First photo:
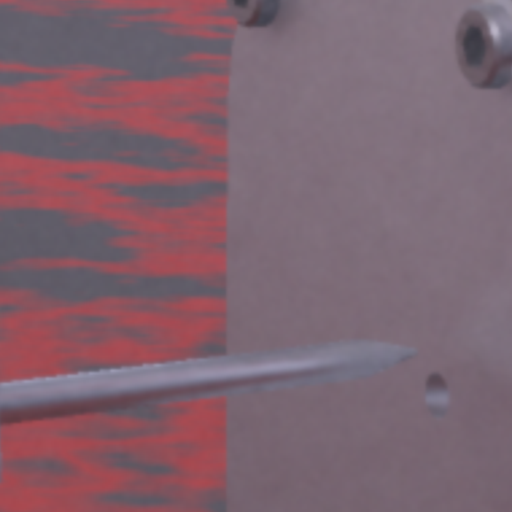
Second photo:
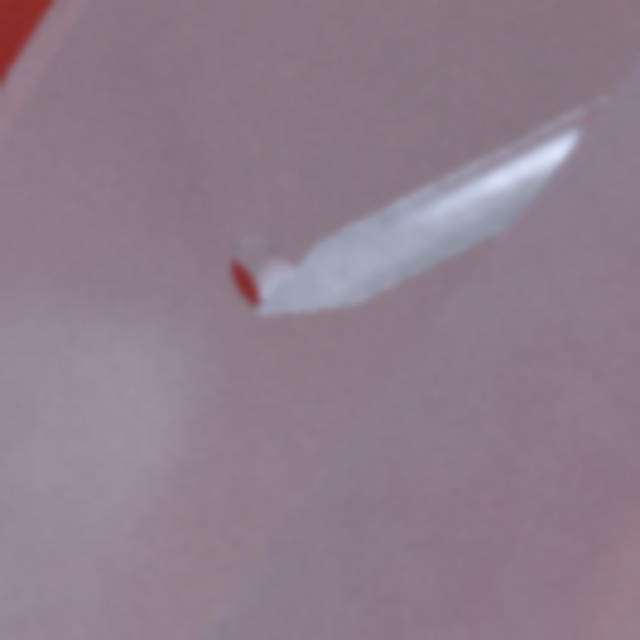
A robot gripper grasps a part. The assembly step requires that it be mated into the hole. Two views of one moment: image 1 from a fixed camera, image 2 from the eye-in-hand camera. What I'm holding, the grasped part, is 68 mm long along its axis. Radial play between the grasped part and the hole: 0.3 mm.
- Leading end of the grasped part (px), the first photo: [416, 351]
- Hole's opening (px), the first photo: [436, 395]
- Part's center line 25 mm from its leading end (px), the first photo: [82, 393]
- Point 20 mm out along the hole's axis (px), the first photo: [181, 420]
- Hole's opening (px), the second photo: [263, 275]
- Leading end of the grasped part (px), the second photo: [261, 311]
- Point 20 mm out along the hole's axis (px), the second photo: [631, 71]
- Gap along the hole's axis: 1.9 mm
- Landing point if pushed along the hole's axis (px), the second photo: [228, 329]
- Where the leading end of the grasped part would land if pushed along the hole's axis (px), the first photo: [439, 349]
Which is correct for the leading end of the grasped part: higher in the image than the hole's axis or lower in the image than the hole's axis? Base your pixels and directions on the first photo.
Higher
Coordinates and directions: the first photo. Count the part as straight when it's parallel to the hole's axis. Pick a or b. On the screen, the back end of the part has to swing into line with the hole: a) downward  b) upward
b
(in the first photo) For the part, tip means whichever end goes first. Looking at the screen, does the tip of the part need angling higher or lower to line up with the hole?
Lower
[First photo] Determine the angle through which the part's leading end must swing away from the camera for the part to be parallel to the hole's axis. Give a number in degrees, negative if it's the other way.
+3.5
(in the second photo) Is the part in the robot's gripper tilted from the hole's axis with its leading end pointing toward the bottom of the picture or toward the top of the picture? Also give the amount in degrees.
Up, 1.6 degrees
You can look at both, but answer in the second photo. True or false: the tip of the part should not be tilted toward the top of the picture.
True
